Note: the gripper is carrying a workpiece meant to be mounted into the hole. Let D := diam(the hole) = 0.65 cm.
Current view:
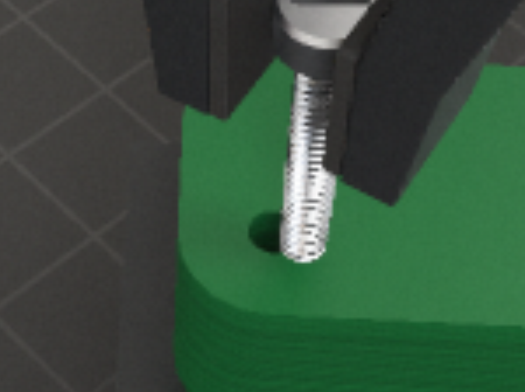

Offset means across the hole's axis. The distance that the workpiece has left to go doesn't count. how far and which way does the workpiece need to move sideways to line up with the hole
3.8 mm left

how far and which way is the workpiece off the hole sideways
3.8 mm right

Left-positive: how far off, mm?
-3.8 mm

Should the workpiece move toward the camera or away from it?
away

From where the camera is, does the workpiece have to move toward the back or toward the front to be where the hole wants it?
back

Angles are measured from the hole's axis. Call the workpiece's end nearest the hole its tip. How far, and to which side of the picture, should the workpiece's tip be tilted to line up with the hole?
2° to the left

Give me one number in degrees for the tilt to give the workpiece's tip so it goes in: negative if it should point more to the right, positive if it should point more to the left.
+2°

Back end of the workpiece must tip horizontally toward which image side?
Right
